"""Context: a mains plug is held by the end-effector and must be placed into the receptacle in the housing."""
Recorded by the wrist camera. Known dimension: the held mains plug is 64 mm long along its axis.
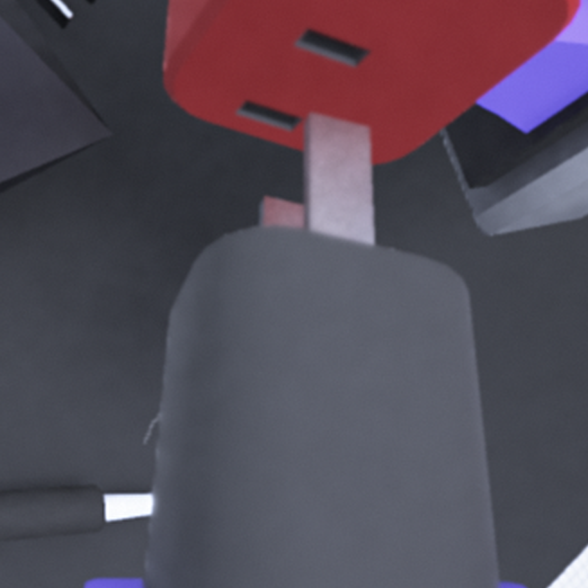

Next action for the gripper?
Tilt the mains plug's back end 11 degrees away from the camera, pivoting on its leading end. Turn it 9 degrees clockwise, as seen from its back end. Shift the mains plug 1.5 mm left and 1.7 mm toward the camera. Then push it straight in.

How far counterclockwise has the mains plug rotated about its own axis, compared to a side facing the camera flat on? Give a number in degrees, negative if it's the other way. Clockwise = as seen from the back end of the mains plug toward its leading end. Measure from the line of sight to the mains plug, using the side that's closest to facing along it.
-23

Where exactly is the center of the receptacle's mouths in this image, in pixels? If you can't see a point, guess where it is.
(299, 84)

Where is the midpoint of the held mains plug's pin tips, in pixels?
(311, 165)

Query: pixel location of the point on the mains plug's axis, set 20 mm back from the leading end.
(311, 320)

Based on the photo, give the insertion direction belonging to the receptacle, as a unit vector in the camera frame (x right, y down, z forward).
[0.08, -0.95, 0.30]

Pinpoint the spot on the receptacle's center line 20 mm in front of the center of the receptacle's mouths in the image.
(295, 249)

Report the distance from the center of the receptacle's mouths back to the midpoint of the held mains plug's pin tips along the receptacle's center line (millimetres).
9.2

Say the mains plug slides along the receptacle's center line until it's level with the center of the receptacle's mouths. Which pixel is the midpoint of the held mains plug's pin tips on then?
(312, 93)

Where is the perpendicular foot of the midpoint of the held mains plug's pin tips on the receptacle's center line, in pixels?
(297, 157)
